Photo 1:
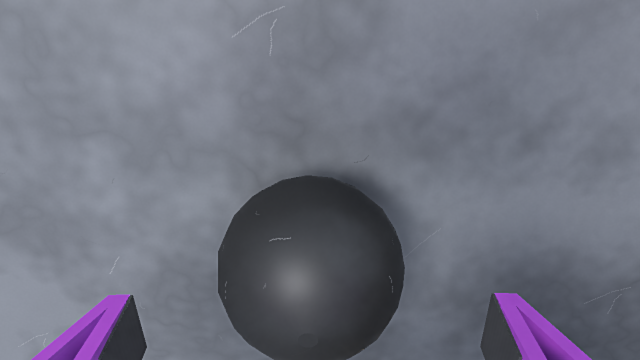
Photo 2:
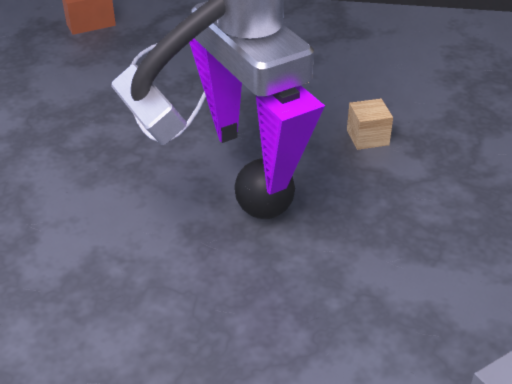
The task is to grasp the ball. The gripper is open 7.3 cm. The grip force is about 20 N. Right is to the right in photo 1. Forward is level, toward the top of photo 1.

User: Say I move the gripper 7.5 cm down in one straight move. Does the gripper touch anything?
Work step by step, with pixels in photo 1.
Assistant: Path of the gripper's tip: (312, 321) to (317, 160)
Height above the table: 5.7 cm to -1.8 cm
After 5.8 cm, a finger hits the table at (435, 162).
Answer: Yes.
